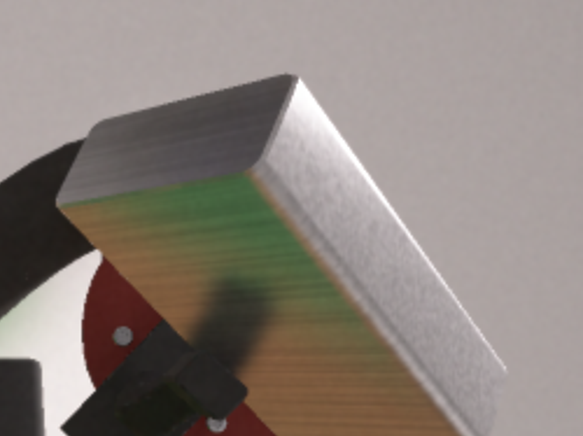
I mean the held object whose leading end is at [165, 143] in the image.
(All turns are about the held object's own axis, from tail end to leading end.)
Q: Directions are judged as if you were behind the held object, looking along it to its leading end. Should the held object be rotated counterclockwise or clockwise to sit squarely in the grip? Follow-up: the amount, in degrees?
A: counterclockwise, 30°

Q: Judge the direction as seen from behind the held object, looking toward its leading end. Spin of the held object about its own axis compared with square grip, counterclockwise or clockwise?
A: clockwise

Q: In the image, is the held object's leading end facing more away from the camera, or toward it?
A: toward

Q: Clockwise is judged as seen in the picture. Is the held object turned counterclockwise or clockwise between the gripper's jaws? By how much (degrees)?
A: counterclockwise, 30°

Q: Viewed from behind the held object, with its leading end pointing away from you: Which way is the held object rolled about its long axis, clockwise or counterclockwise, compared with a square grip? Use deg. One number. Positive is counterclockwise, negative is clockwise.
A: -30
